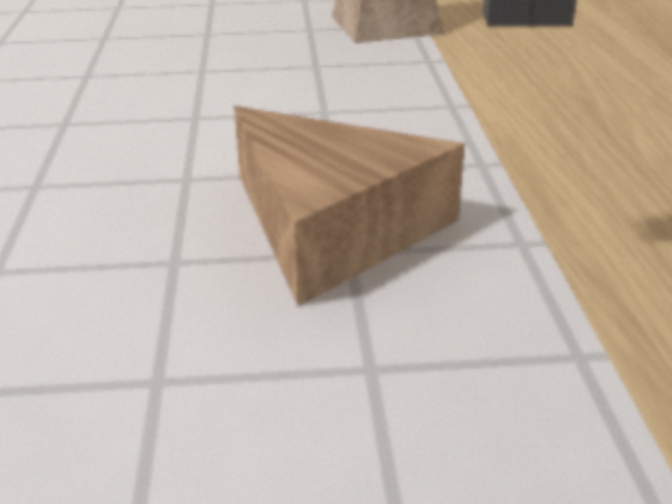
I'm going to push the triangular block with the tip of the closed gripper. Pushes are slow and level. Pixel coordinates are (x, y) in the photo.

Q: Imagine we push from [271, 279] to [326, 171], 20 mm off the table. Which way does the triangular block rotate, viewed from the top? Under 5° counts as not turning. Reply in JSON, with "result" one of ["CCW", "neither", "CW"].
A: {"result": "neither"}

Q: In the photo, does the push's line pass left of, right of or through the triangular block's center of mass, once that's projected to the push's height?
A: Through it

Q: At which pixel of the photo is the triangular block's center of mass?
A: [329, 191]

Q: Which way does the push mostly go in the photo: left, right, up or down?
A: up
